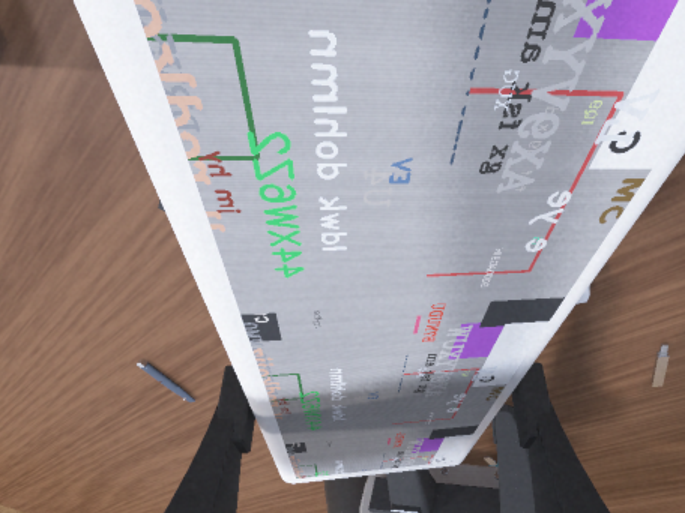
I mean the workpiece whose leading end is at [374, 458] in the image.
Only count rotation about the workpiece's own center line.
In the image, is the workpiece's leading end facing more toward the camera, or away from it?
away
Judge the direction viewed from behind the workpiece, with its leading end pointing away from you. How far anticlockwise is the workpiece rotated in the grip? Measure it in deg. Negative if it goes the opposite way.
6
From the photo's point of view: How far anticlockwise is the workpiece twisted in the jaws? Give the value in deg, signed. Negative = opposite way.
6
